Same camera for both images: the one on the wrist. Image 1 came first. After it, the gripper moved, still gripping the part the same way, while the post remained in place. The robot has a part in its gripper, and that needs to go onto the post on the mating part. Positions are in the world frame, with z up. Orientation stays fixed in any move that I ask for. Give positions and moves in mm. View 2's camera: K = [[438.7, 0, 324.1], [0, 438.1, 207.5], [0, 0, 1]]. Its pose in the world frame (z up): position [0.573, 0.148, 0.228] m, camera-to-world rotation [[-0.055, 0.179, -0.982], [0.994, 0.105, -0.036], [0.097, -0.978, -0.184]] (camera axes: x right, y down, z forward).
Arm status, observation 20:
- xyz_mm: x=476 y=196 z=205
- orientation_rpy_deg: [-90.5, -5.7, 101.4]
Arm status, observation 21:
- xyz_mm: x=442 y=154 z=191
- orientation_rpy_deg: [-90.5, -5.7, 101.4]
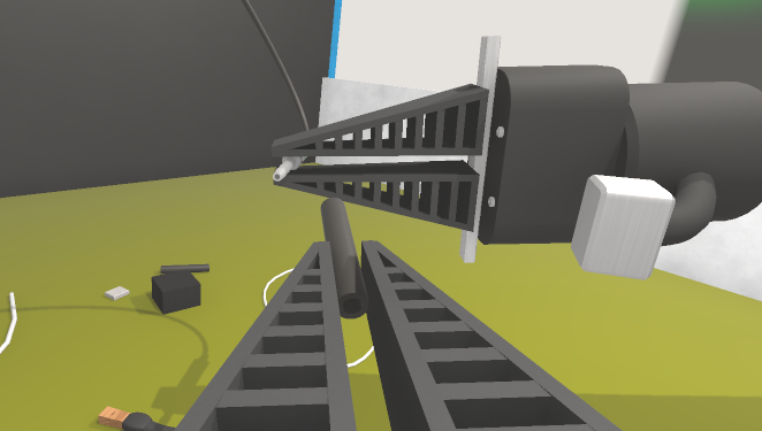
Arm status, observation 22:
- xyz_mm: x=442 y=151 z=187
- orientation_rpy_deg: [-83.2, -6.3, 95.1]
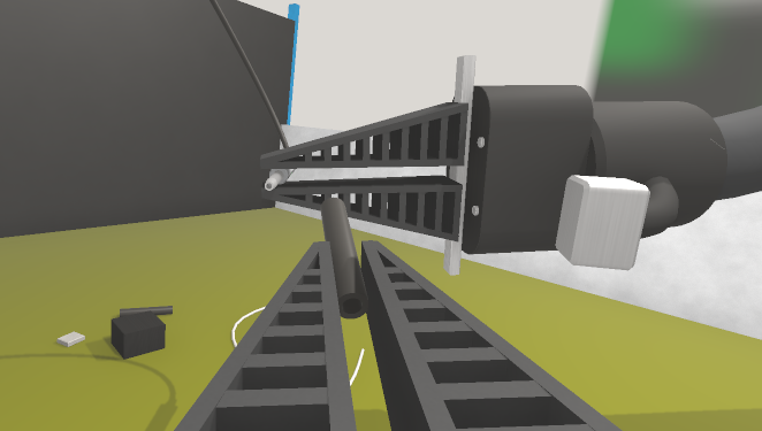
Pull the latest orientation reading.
[-83.2, -6.3, 95.1]
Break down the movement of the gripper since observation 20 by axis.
x=-34 y=-45 z=-18
